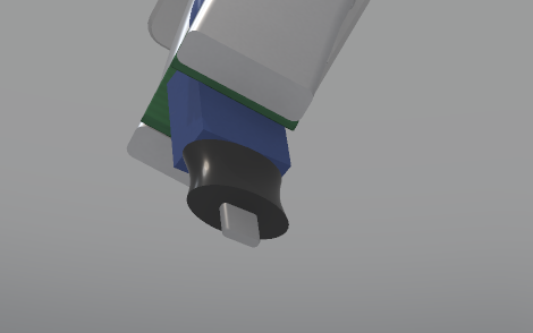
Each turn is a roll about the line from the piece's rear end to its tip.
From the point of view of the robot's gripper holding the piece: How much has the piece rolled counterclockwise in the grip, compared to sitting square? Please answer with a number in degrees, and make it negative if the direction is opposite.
+7
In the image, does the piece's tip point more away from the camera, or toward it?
Toward
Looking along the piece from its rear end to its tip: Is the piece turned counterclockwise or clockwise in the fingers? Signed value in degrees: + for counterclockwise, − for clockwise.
+7
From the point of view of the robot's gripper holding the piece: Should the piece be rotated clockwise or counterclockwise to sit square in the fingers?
Clockwise
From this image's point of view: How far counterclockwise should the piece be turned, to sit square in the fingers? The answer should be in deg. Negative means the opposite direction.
+7
